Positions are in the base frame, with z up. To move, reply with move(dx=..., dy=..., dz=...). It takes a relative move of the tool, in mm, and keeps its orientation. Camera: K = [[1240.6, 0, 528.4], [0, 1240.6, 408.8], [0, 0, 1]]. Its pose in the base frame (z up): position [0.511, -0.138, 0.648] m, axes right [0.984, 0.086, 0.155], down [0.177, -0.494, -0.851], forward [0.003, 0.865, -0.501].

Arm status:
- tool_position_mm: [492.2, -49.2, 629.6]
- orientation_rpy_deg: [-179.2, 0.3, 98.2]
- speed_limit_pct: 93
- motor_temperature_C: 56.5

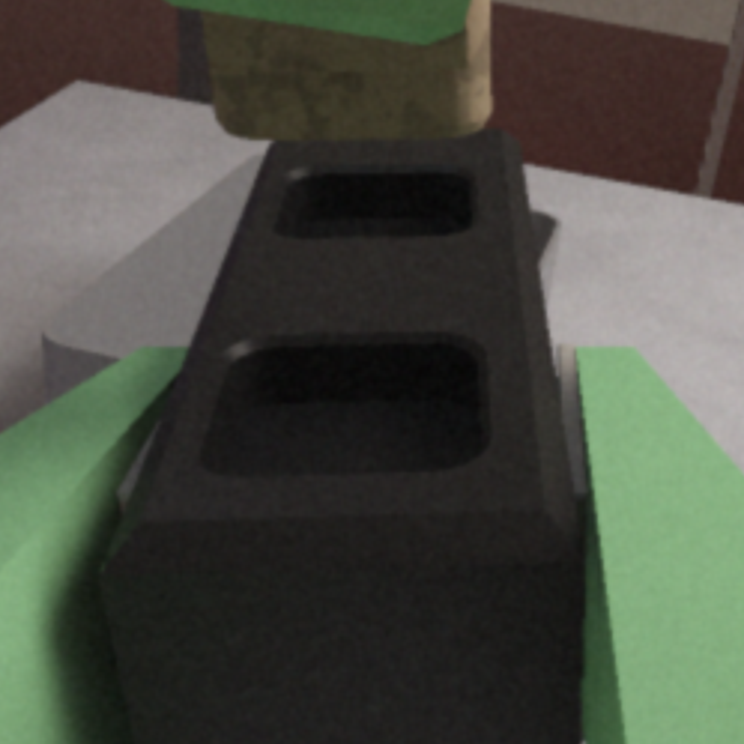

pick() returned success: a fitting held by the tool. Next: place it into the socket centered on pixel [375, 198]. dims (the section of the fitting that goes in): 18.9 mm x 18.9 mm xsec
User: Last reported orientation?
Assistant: [-179.2, 0.3, 98.2]
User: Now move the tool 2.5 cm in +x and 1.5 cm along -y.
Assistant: move(dx=25.0, dy=-15.0, dz=0.0)
